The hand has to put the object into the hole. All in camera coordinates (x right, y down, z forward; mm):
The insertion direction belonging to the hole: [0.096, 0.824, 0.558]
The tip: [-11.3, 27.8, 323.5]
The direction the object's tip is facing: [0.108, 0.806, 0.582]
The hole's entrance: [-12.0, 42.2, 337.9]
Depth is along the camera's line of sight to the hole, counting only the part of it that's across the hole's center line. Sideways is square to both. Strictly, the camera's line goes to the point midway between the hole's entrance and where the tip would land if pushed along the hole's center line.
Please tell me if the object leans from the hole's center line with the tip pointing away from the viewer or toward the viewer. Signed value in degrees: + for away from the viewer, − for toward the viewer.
1.6
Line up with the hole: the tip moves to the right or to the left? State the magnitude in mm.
Left, 2.1 mm
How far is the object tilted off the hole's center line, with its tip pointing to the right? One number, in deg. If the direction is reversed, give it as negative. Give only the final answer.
0.9
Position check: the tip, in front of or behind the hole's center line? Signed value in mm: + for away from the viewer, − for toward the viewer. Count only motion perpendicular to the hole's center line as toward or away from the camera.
-4.1
